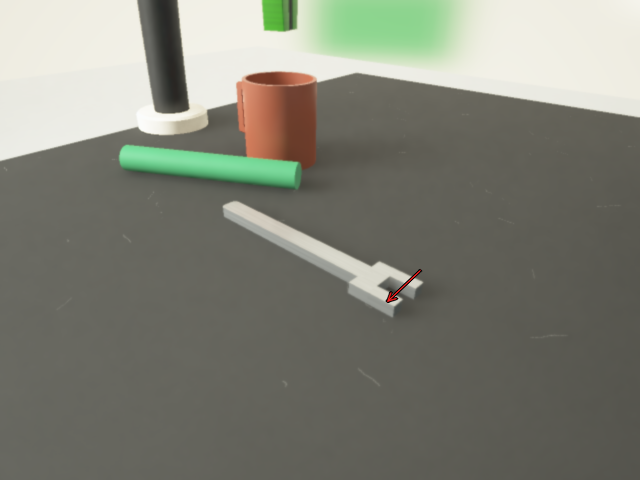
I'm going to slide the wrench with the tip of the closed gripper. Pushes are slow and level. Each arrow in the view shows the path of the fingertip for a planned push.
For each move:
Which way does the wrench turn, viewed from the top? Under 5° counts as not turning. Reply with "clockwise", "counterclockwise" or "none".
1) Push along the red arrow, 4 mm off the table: clockwise
